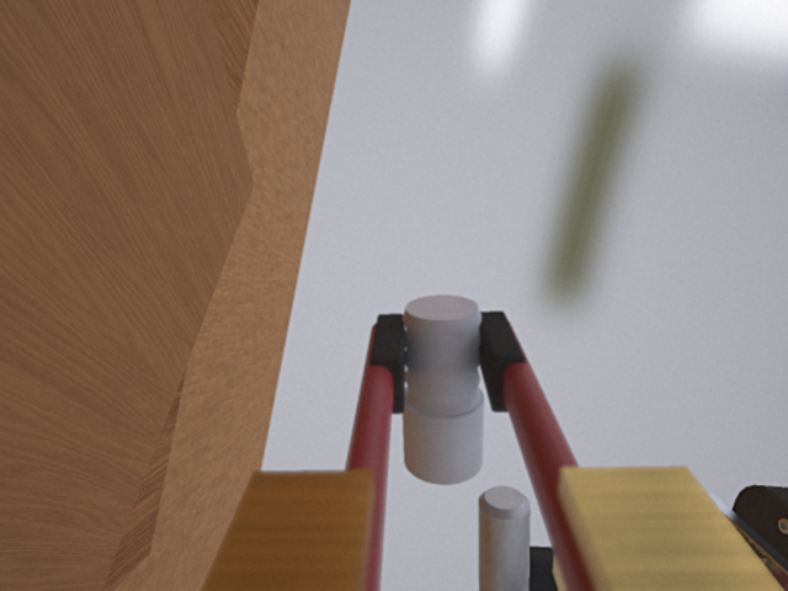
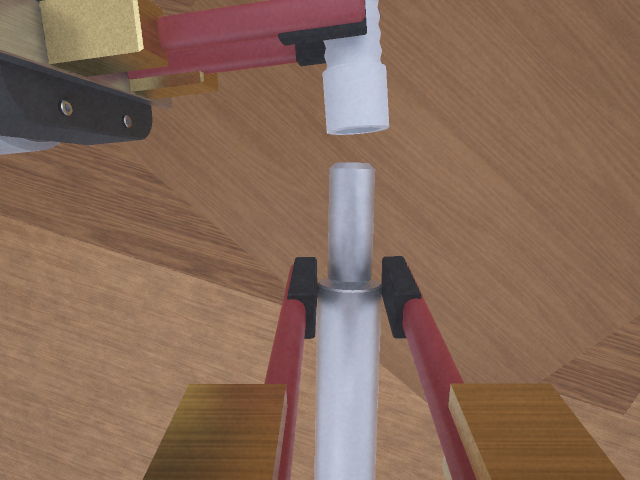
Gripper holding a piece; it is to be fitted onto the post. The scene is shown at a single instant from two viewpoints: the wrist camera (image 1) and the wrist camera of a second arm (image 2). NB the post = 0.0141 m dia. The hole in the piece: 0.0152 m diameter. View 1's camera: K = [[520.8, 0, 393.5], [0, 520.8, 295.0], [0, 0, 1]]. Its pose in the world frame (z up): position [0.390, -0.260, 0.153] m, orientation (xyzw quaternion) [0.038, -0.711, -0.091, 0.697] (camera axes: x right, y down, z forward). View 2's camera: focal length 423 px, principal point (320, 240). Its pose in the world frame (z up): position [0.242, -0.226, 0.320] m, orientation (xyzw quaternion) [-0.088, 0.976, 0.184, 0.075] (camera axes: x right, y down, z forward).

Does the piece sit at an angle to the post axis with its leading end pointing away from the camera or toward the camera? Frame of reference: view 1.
away
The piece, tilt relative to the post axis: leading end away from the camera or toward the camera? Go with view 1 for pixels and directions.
away
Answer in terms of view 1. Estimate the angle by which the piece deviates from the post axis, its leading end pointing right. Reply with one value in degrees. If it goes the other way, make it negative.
-1
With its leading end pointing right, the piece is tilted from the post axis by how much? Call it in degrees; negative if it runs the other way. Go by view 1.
-1
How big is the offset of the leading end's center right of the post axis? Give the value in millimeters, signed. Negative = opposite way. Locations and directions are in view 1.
-16.3
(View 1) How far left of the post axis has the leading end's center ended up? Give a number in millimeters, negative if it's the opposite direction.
+16.3
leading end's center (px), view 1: (443, 459)
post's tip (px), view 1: (504, 497)
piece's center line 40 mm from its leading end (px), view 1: (441, 321)
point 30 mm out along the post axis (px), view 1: (504, 395)
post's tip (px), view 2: (352, 163)
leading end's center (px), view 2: (357, 130)
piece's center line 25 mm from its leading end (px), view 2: (353, 53)
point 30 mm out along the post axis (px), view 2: (354, 60)
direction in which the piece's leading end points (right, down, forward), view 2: [0.08, 0.99, 0.13]
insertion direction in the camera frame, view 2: [-0.01, 0.99, 0.14]
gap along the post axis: 11.7 mm
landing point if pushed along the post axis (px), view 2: (356, 165)
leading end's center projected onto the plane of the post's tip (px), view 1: (444, 497)
